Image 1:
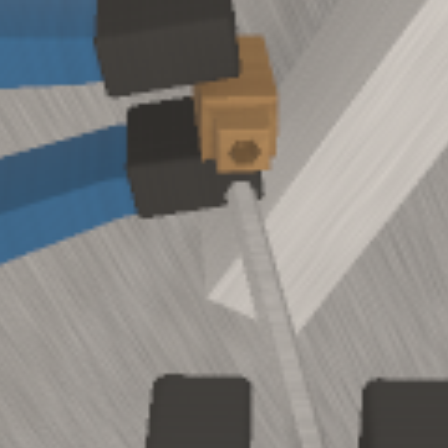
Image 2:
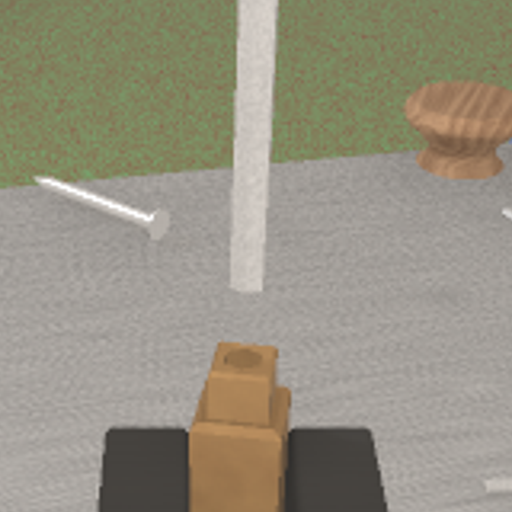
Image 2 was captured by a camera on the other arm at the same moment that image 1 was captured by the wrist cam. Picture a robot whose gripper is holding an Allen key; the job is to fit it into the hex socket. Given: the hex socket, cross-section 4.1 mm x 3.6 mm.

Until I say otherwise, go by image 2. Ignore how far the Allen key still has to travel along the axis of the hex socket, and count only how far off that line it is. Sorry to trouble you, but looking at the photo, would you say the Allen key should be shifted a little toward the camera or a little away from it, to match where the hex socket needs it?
away

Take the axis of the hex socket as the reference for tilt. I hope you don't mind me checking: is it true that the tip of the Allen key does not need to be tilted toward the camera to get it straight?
Yes

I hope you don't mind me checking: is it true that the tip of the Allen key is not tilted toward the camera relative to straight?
No

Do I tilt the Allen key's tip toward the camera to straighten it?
No.
